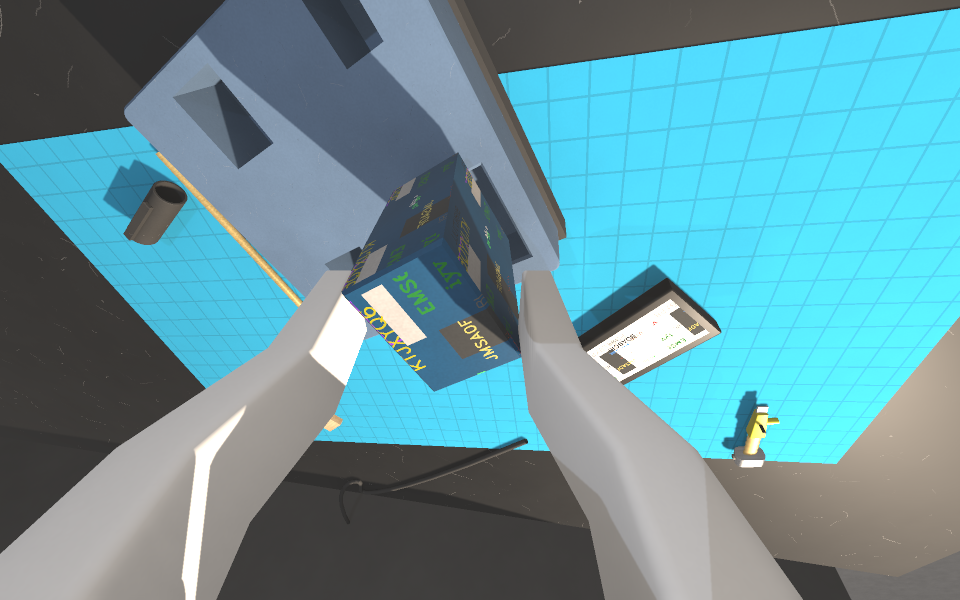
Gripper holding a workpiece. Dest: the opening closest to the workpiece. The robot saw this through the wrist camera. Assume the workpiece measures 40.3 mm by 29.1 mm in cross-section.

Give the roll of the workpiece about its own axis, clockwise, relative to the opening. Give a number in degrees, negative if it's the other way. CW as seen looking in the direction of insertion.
0
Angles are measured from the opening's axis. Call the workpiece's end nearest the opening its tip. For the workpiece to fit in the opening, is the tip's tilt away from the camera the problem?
Yes
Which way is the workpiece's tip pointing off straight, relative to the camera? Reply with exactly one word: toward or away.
away
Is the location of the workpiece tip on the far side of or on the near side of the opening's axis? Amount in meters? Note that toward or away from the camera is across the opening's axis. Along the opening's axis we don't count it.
Near side, 0.008 m
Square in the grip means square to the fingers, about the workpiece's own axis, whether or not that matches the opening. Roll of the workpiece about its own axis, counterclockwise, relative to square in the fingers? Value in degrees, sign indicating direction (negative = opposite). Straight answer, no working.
29
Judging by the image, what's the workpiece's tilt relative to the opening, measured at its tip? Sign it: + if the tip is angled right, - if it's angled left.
-6°
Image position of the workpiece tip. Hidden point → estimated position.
(453, 215)
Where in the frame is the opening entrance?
(472, 229)
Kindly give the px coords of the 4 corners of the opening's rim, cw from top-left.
(412, 202), (480, 166), (529, 255), (466, 280)
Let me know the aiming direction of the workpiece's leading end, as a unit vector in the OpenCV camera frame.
[0.00, -0.58, 0.81]
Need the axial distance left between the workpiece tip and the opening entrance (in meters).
0.008 m
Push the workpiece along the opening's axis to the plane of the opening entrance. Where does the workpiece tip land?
(457, 206)
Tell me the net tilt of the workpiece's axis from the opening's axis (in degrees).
8 degrees
